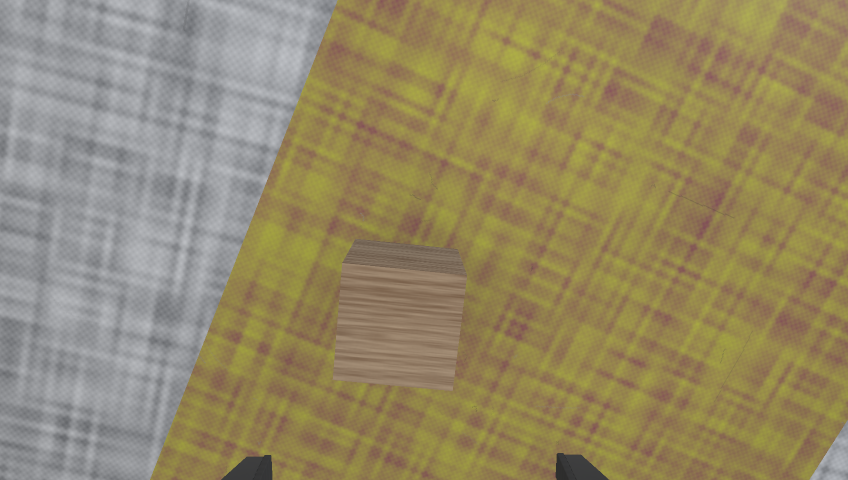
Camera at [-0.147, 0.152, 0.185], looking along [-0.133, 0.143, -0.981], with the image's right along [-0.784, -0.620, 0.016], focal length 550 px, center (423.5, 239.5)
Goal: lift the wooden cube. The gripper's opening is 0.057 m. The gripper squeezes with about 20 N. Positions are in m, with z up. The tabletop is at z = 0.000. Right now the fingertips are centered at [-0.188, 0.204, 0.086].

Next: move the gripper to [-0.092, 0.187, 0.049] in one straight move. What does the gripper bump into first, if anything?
Nothing

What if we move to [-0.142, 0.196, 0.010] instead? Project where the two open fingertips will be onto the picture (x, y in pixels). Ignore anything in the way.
[227, 231] and [404, 231]
